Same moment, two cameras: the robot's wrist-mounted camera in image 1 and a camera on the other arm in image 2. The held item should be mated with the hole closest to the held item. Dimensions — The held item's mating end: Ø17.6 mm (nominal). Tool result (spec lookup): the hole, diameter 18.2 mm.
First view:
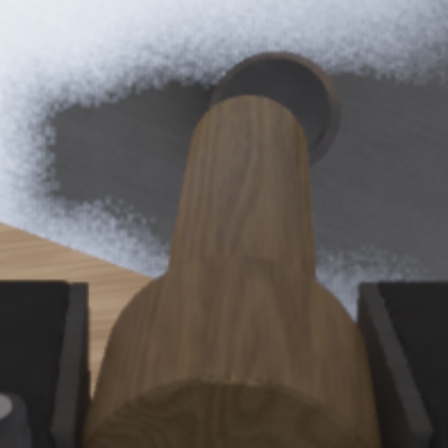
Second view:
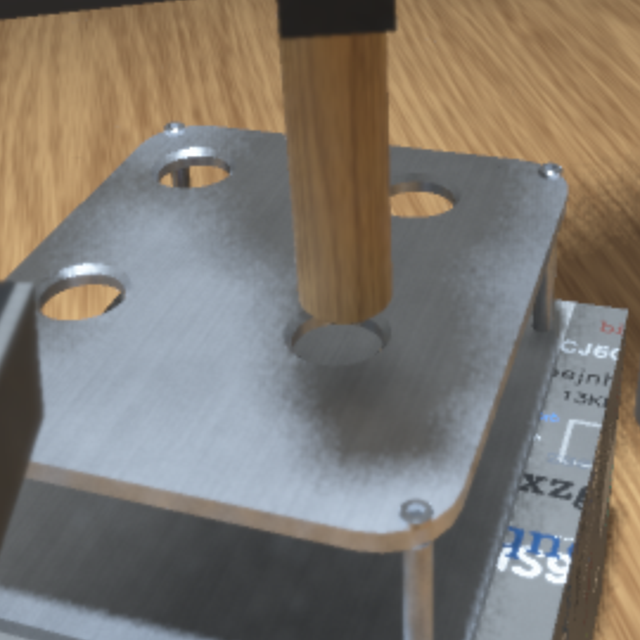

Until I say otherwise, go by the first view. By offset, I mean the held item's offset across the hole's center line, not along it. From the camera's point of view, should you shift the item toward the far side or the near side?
The near side

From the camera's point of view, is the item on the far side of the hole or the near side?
The far side

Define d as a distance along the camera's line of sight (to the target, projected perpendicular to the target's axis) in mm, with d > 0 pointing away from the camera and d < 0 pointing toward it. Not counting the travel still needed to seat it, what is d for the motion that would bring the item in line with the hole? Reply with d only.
-0.7

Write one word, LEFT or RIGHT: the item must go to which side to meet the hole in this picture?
RIGHT

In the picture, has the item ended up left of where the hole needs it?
Yes

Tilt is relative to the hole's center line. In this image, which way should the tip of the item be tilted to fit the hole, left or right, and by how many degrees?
Left, 4 degrees

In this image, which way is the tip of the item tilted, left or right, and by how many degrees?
Right, 4 degrees
